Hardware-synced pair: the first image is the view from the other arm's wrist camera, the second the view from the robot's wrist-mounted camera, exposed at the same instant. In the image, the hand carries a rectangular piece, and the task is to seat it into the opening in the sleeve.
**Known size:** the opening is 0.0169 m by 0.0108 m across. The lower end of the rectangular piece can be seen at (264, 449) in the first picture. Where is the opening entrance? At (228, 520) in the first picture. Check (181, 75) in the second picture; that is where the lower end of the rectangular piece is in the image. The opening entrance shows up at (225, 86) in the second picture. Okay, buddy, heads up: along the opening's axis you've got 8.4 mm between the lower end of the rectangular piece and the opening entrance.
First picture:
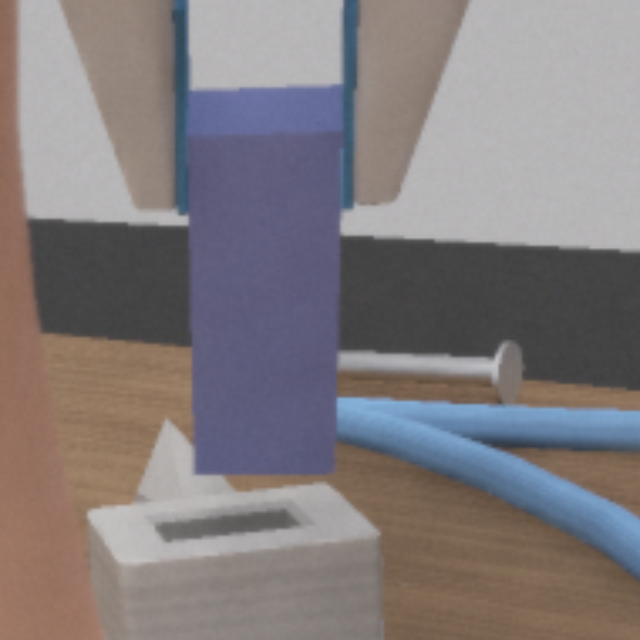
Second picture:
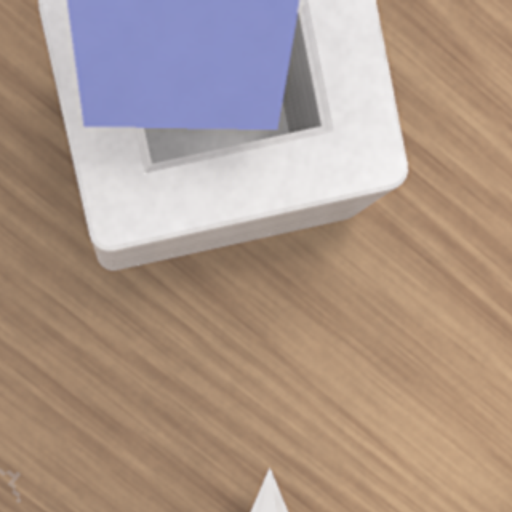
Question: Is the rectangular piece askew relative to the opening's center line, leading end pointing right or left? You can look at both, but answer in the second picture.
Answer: Right

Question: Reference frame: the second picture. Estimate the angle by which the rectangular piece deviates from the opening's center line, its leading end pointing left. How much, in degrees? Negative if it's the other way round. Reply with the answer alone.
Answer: -1.9

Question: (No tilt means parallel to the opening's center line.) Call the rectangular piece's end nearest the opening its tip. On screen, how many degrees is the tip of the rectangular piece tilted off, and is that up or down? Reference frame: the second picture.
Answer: 21.3°, down

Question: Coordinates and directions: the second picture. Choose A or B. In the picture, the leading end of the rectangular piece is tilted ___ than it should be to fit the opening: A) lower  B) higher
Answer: A

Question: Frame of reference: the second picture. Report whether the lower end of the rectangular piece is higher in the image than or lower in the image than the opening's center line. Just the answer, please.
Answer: Lower

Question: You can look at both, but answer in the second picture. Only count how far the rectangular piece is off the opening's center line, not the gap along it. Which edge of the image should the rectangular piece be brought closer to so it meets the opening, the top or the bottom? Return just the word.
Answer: top

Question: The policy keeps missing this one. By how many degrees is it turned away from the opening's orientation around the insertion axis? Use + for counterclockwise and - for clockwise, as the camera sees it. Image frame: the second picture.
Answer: -14.0°

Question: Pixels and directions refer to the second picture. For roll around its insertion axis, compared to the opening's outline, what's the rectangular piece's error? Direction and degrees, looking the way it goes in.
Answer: Clockwise 14.0°
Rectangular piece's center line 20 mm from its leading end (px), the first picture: (264, 308)
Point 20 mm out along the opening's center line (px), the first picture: (221, 359)
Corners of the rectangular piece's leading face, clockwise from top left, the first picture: (196, 424), (333, 422), (335, 473), (194, 475)
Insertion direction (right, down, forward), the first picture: [0.10, 0.94, 0.32]
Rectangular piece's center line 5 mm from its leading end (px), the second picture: (182, 37)
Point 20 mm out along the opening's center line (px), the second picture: (249, 16)
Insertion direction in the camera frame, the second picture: [-0.03, -0.09, 1.00]
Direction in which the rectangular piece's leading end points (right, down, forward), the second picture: [0.00, 0.27, 0.96]
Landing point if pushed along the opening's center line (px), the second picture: (177, 99)
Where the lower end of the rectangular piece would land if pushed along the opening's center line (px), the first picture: (267, 515)

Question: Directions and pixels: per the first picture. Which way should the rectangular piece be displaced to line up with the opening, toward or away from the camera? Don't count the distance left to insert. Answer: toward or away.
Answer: toward

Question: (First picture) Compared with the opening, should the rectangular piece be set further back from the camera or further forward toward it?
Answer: Further forward
